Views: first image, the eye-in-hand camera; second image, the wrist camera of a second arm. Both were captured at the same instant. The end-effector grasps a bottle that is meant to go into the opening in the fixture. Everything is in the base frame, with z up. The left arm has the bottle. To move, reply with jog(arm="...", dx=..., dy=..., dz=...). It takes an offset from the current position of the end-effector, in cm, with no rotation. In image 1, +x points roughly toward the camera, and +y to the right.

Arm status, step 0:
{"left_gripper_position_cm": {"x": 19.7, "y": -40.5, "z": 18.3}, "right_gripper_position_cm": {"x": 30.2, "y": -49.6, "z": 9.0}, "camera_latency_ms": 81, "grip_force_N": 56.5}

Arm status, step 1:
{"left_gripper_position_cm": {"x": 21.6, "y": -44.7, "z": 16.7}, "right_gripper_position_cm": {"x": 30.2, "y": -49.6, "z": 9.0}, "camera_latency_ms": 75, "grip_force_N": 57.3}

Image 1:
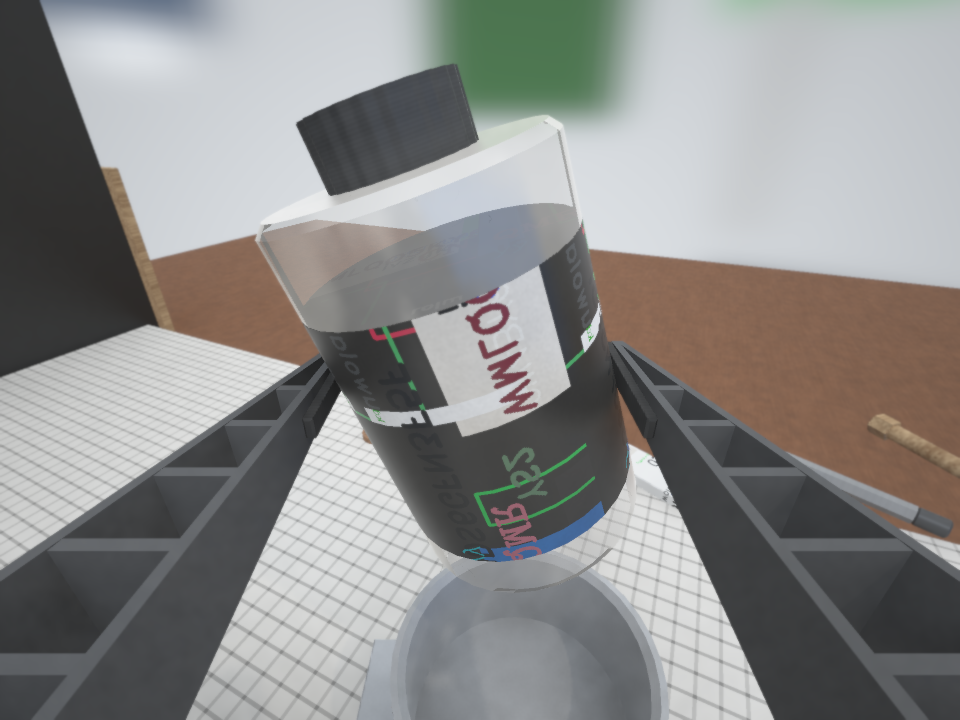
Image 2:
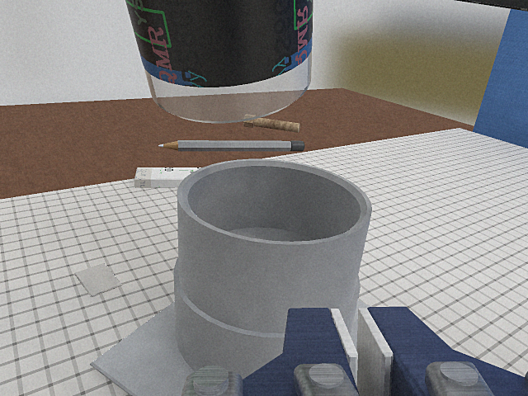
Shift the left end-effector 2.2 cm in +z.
jog(arm="left", dx=0.0, dy=0.0, dz=2.2)
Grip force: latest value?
57.3 N
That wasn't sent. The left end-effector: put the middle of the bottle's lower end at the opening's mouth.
jog(arm="left", dx=2.3, dy=0.0, dz=-3.7)
